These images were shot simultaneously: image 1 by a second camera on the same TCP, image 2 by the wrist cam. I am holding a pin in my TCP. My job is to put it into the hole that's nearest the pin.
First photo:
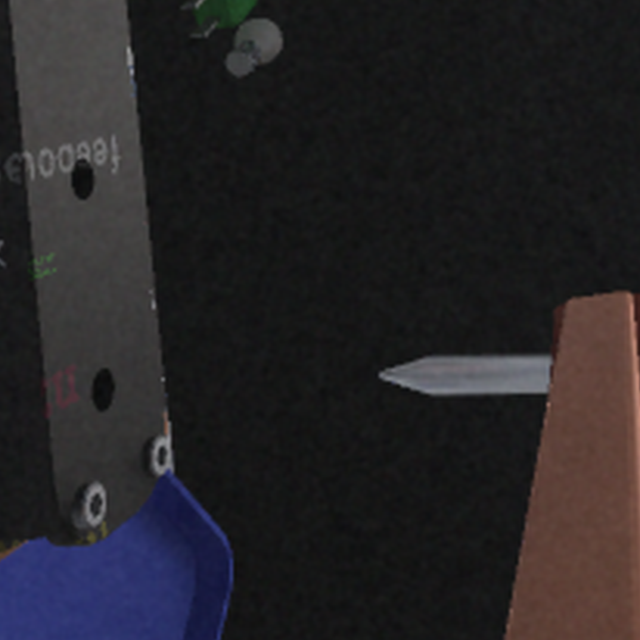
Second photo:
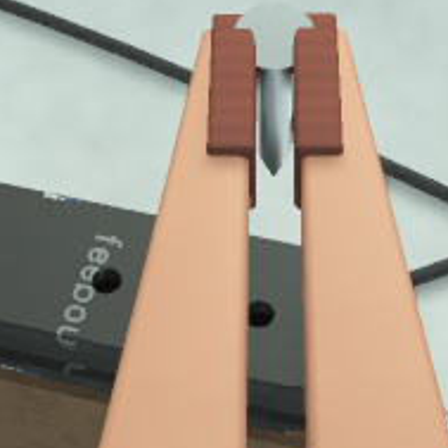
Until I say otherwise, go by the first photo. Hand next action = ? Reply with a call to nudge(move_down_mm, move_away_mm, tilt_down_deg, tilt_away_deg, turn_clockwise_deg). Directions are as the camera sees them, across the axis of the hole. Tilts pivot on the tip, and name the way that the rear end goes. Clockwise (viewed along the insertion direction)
nudge(-1.3, -2.4, -4, 7, 0)

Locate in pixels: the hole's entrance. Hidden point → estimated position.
(103, 389)

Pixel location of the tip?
(380, 375)

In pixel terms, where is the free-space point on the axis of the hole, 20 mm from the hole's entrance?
(259, 375)

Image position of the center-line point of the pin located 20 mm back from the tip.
(537, 373)

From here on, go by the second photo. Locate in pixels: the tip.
(273, 174)

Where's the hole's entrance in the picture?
(258, 314)

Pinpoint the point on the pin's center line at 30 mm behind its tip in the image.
(274, 53)

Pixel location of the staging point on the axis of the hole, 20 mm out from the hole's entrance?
(258, 241)

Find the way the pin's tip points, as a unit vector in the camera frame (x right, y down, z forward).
[0.01, 0.54, 0.84]

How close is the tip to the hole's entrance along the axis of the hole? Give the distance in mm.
34.3 mm

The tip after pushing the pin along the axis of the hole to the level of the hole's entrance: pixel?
(273, 306)

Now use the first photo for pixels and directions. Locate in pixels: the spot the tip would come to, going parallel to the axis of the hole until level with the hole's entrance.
(113, 400)

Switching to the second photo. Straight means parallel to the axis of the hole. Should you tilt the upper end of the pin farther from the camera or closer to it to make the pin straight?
farther

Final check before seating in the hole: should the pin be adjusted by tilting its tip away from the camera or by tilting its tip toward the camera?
It should be adjusted by tilting its tip 8° toward the camera.
